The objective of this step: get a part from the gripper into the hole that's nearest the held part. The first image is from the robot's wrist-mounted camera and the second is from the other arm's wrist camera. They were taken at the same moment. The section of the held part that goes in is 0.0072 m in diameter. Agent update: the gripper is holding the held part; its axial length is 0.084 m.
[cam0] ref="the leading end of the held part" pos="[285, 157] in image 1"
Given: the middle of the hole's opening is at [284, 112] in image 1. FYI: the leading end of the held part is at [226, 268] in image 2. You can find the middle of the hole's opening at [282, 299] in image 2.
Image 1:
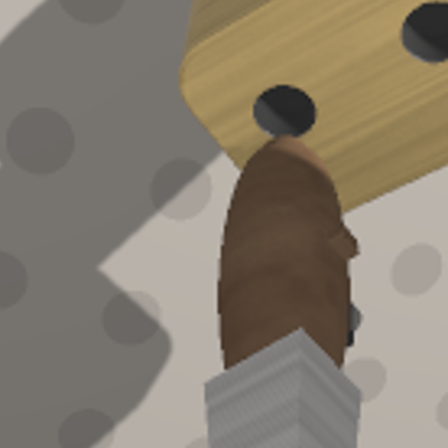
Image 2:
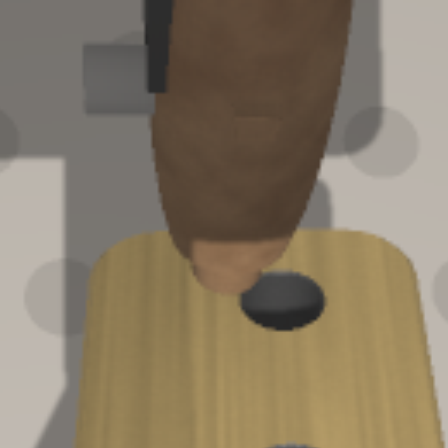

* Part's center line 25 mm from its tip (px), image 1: [284, 267]
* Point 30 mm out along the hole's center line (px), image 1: [272, 268]
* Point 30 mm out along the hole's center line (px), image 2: [293, 27]
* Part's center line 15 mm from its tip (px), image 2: [236, 157]
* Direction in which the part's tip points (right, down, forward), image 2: [-0.08, 0.53, 0.85]
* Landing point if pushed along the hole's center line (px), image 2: [226, 276]
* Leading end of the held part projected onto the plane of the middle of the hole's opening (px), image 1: [285, 152]
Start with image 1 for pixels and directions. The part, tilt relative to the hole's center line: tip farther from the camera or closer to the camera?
Farther
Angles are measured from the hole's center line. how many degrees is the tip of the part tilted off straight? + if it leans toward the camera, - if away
-7°
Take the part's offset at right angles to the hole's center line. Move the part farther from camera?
No
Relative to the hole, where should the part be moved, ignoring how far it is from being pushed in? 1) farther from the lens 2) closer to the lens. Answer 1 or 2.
2
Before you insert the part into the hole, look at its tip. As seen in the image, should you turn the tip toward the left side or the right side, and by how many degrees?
The right side, 2 degrees
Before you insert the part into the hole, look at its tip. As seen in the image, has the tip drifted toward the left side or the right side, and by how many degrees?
The left side, 2 degrees
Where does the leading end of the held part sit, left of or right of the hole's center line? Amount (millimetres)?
0.6 mm right
